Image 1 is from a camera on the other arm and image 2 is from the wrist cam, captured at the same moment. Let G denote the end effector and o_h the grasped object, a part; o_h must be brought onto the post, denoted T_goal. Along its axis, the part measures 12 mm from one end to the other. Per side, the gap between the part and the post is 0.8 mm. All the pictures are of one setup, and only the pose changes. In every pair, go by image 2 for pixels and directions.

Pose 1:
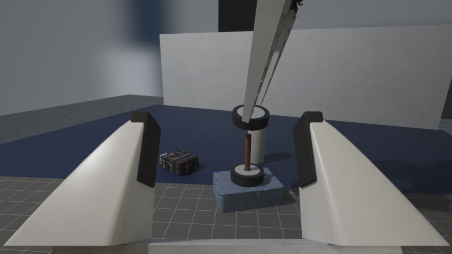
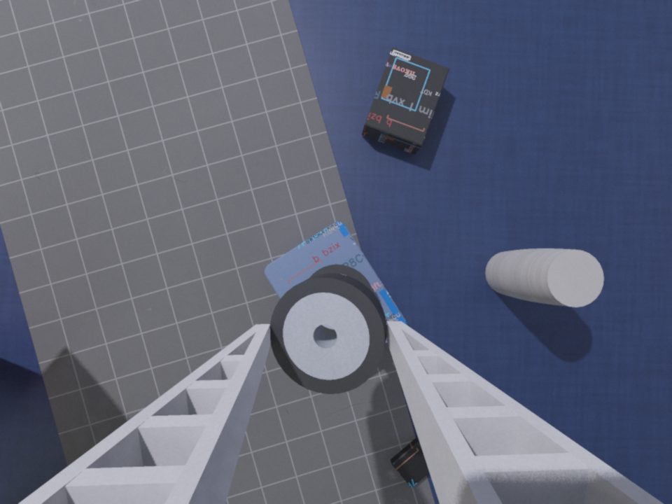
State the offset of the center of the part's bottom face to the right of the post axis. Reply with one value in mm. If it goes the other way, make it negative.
-3
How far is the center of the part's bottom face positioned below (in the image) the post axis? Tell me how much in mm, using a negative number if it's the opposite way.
+2
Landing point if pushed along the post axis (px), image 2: (332, 319)
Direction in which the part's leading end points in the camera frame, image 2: [0.21, -0.07, 0.98]
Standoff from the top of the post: 15 mm

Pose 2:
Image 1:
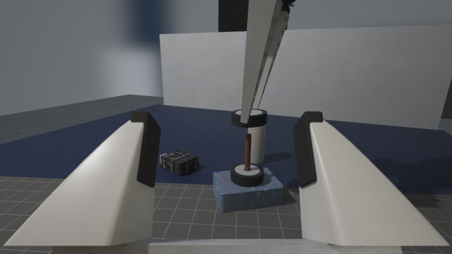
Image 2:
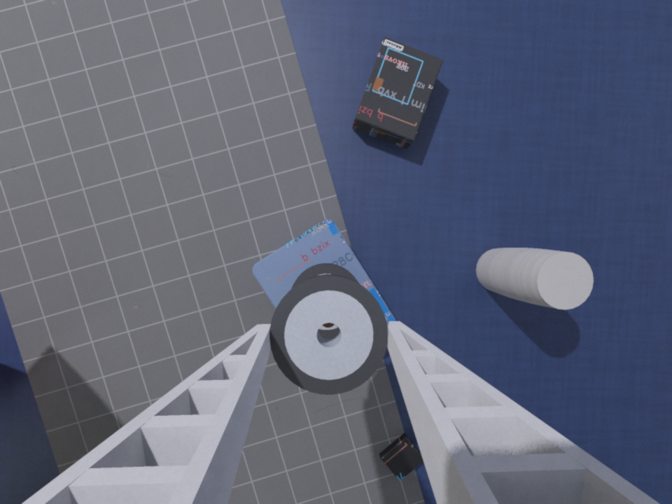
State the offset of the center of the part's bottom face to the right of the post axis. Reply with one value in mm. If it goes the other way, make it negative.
0
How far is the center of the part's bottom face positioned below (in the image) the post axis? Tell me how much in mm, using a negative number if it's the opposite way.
0
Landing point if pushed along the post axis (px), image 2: (328, 320)
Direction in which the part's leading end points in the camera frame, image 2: [-0.02, 0.02, 1.00]
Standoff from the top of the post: 12 mm
